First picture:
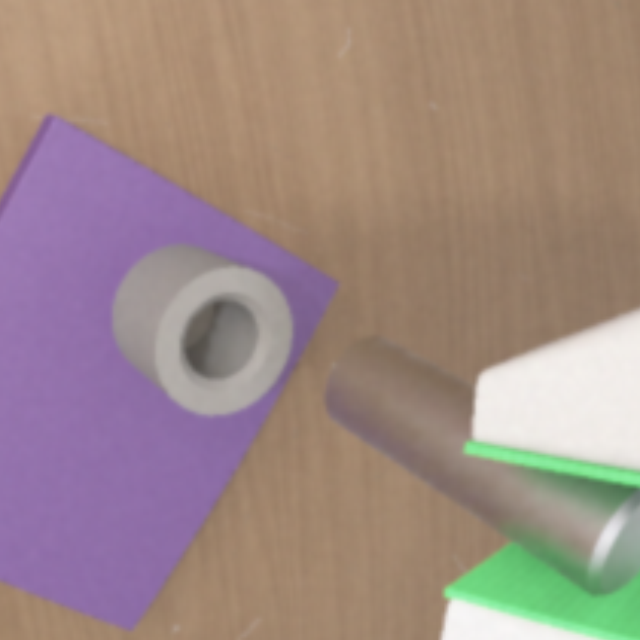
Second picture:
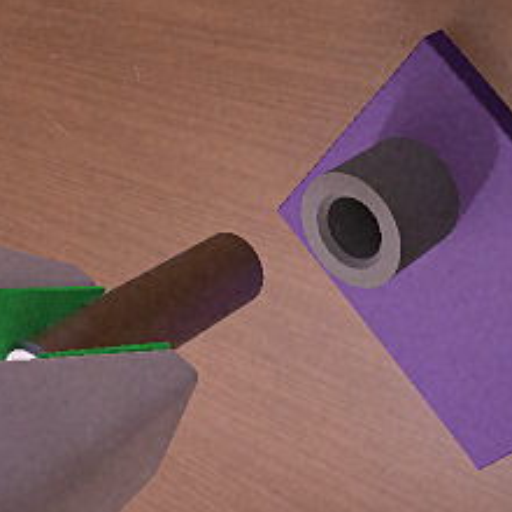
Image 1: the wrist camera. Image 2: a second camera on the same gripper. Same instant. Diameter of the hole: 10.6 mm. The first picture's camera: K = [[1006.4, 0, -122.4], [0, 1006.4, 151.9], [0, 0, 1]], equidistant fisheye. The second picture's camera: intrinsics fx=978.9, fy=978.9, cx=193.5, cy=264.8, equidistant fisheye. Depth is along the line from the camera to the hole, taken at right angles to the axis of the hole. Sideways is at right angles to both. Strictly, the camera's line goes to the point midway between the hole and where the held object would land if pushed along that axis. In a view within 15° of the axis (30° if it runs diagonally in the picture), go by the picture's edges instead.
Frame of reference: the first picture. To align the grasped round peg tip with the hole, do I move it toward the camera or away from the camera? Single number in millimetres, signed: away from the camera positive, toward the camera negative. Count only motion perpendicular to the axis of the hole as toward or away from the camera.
-3

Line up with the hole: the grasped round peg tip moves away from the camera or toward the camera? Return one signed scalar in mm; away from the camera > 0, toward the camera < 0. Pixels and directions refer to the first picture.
-3

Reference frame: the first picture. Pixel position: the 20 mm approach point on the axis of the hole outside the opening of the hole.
[301, 389]

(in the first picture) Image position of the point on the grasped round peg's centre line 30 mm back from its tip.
[562, 501]

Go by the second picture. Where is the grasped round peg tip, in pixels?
[235, 266]

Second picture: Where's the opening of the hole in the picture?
[349, 231]

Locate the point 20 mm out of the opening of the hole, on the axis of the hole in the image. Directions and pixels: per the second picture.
[263, 286]

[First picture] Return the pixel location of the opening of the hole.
[225, 342]

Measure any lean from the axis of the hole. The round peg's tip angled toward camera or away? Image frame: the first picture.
toward

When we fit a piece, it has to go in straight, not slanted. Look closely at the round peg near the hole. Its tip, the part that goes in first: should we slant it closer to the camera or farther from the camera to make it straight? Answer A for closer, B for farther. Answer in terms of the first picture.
B

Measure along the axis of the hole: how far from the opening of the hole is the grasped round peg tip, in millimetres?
24 mm

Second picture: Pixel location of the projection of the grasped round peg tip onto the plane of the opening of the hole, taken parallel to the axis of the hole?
[343, 200]

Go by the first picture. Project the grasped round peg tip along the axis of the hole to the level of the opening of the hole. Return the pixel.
[259, 325]

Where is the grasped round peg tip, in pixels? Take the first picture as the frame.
[357, 378]

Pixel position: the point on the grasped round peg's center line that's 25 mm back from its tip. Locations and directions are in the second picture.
[113, 337]
